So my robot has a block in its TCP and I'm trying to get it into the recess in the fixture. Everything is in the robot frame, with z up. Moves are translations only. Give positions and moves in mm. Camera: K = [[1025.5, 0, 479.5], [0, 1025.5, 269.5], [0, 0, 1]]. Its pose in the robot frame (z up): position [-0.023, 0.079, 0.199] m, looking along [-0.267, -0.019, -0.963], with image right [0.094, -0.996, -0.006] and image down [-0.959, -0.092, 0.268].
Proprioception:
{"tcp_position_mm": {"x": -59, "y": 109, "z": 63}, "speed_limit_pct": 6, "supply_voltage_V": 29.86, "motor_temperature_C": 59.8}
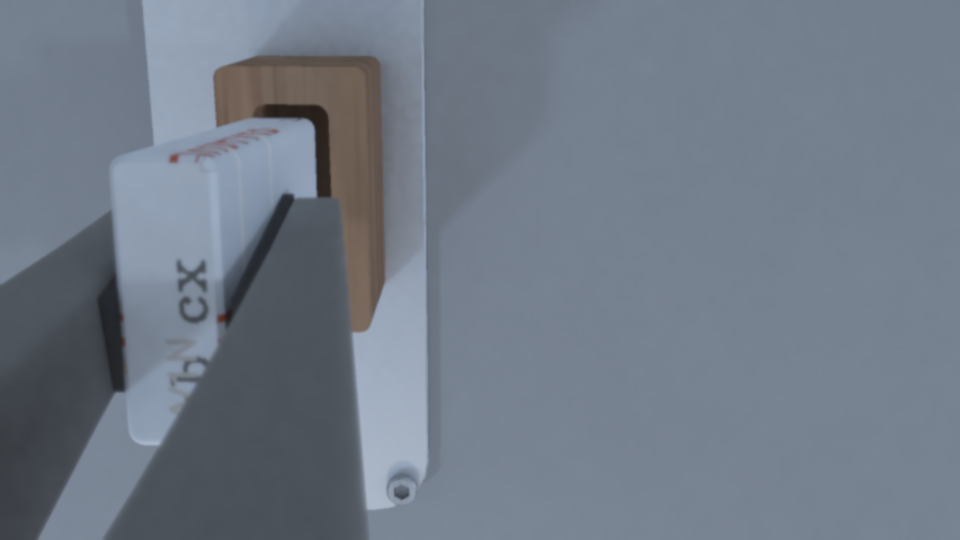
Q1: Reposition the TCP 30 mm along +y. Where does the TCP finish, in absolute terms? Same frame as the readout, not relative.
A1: {"x": -59, "y": 139, "z": 63}
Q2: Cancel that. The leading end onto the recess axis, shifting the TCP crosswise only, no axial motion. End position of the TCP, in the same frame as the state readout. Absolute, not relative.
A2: {"x": -59, "y": 109, "z": 63}
